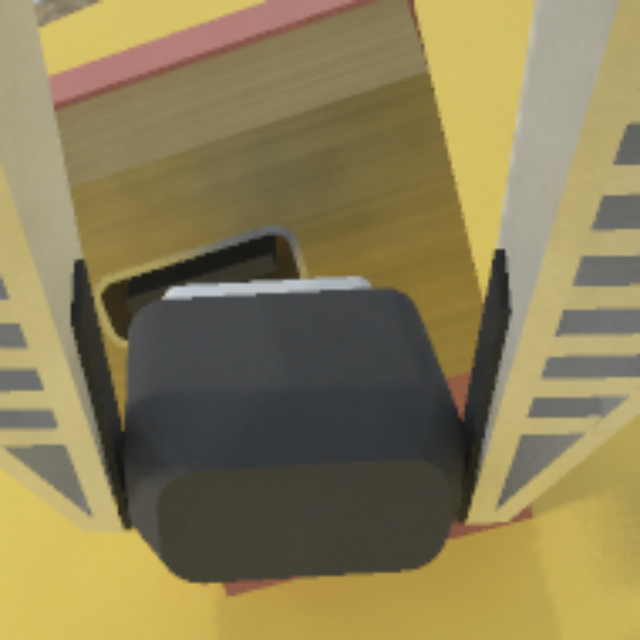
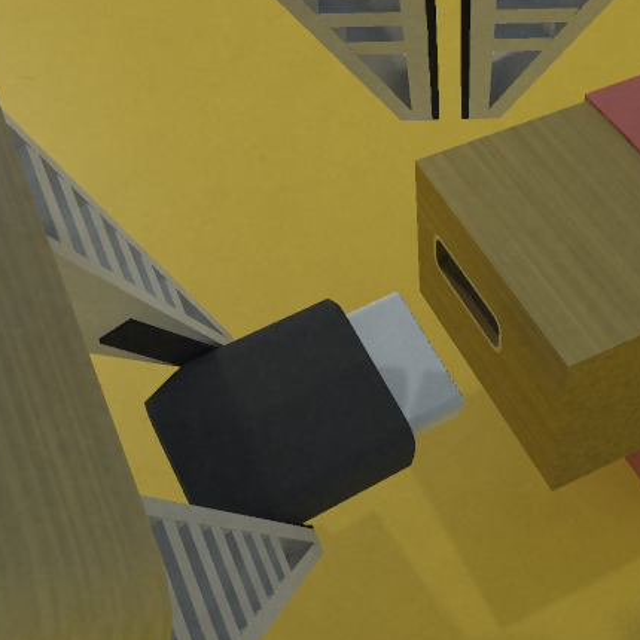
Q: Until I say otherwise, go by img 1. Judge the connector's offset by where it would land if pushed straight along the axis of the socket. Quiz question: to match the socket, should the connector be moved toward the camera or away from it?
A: Away from it

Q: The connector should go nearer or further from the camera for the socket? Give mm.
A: Further, 2 mm.

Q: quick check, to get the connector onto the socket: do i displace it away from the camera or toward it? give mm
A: away from the camera, 2 mm

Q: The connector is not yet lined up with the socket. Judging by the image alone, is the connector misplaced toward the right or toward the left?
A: Toward the right

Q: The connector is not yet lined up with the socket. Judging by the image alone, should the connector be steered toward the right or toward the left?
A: Toward the left

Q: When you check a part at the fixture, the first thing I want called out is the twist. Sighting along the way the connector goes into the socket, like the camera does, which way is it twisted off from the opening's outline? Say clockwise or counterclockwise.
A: clockwise

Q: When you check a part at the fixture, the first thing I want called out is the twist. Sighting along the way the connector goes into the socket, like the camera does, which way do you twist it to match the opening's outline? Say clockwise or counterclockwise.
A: counterclockwise

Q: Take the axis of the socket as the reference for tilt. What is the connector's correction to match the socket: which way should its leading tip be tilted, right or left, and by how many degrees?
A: Right, 4.1 degrees

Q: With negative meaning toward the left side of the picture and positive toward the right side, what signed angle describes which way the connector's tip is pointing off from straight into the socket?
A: -4.1°

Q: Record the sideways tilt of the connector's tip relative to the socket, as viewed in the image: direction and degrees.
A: Left, 4.1°
